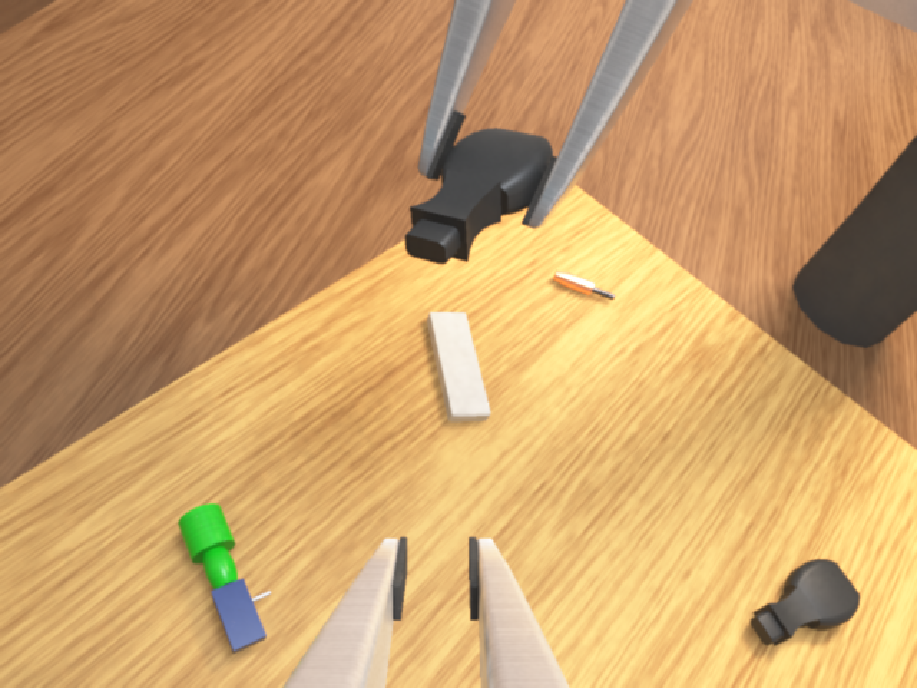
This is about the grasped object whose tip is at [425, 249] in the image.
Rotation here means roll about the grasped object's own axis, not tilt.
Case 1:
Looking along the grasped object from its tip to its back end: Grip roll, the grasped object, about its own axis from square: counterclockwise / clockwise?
Counterclockwise

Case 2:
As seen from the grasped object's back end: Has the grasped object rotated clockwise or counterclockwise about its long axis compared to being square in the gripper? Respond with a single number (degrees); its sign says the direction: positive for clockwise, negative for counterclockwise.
15

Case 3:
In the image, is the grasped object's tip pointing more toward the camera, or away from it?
Toward
